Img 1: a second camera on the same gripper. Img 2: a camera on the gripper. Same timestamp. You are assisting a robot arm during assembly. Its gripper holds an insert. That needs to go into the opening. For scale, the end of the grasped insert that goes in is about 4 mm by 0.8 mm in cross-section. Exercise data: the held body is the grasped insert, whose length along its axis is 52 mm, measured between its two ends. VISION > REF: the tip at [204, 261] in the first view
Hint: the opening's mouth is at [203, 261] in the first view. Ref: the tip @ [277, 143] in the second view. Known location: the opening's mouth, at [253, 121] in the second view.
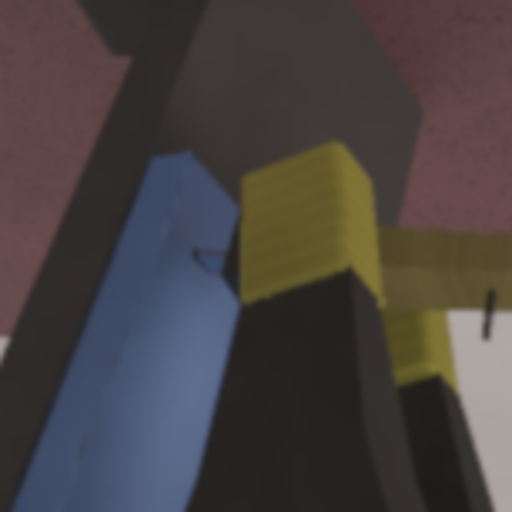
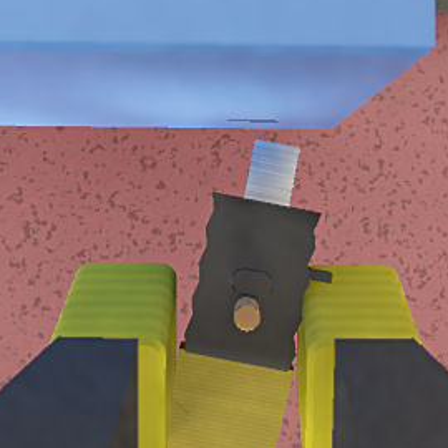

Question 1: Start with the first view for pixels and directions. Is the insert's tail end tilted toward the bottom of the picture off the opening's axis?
Yes
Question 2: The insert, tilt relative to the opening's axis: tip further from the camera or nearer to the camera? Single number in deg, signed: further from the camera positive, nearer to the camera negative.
-9
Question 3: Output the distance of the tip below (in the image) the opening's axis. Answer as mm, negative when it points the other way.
0.0
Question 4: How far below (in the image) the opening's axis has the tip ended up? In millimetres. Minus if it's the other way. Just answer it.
0.0
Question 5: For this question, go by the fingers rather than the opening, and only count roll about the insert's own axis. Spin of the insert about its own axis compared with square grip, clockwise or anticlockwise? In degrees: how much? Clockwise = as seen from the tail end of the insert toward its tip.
0°
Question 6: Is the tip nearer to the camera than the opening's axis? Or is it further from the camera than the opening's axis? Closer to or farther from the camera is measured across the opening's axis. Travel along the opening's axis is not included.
Nearer
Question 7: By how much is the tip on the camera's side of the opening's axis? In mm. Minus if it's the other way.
2.6
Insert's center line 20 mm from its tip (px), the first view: [364, 267]
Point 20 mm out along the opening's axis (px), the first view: [347, 252]
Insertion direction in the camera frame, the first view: [-0.83, 0.14, 0.54]
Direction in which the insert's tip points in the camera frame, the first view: [-0.91, 0.03, 0.41]
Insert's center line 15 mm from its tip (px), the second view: [244, 315]
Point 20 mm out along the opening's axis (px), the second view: [250, 352]
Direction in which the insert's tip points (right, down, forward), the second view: [0.19, -0.97, 0.13]
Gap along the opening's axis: 2.1 mm
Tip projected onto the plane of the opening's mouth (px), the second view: [277, 120]
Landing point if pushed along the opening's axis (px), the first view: [190, 262]
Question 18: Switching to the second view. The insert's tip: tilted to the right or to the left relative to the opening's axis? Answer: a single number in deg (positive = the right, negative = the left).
10
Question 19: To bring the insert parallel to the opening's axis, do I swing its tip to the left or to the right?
Left
